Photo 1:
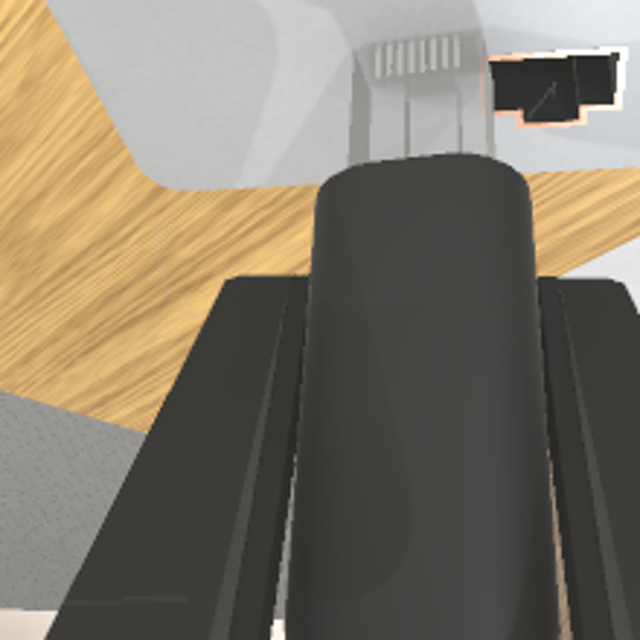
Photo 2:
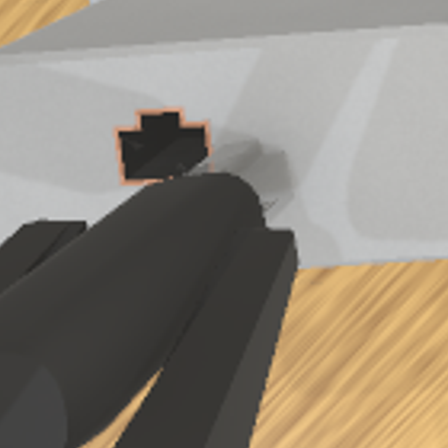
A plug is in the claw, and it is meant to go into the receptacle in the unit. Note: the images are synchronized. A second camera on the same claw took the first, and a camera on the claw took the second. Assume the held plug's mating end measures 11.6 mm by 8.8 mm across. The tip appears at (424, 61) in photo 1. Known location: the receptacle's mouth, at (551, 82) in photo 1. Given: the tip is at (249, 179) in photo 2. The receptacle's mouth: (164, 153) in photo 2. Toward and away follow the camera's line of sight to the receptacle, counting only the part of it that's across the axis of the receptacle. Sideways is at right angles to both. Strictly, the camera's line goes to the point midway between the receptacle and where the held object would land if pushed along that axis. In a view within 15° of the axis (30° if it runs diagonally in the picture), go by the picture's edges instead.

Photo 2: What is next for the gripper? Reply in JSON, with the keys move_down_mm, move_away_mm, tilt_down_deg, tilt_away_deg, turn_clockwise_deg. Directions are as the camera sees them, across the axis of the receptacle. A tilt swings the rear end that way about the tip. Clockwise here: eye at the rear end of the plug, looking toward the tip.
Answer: {"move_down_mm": -10.6, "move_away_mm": 6.5, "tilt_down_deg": 2, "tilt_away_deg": 2, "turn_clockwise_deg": 5}
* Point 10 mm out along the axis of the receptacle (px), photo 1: (559, 167)
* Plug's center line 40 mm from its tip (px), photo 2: (79, 333)
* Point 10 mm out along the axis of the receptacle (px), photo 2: (125, 185)
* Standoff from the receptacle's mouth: 0.4 mm
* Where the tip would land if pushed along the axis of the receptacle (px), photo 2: (250, 178)
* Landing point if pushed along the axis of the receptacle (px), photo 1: (424, 58)
